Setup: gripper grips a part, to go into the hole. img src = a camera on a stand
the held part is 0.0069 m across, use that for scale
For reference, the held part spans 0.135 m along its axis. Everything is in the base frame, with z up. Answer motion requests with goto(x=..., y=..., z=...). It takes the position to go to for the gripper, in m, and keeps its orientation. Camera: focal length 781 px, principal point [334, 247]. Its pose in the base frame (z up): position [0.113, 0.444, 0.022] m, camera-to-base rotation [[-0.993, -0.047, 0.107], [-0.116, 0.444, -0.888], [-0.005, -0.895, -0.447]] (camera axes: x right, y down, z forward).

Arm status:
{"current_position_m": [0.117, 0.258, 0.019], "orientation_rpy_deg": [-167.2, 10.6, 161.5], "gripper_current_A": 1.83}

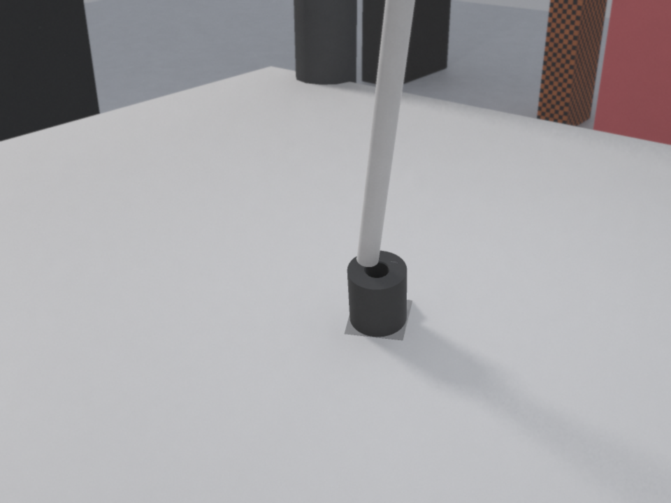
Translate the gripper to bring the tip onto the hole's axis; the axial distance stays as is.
goto(x=0.114, y=0.260, z=0.019)

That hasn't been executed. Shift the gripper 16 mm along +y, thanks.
goto(x=0.117, y=0.274, z=0.019)
